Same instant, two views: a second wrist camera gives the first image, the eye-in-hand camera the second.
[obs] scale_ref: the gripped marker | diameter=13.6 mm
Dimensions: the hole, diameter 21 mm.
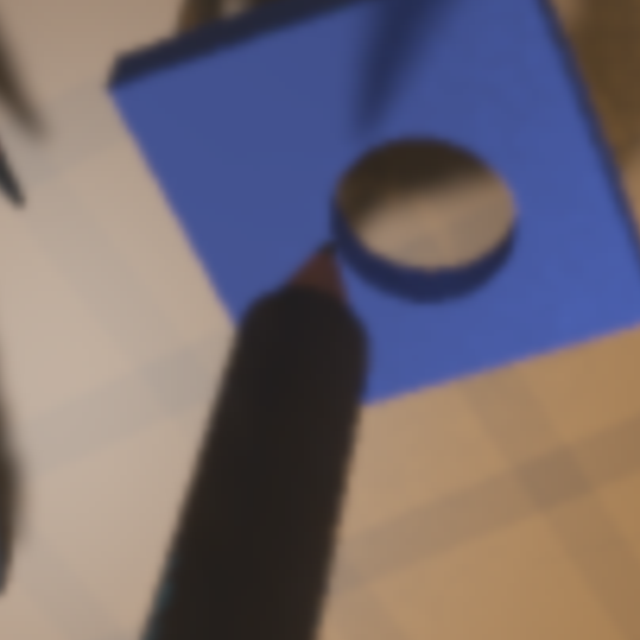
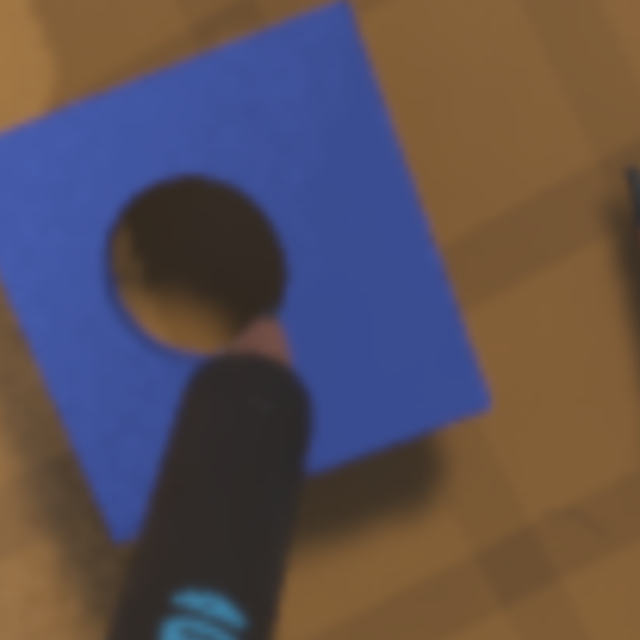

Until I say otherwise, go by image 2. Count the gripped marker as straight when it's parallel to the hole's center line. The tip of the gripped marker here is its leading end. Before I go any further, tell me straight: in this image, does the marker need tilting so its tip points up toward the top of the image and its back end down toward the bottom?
No
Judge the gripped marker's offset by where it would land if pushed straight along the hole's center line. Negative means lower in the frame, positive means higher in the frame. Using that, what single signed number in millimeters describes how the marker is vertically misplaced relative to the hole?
-3 mm
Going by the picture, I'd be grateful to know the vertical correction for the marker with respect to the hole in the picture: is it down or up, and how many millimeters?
Up, 3 mm
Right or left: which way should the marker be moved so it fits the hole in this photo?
left
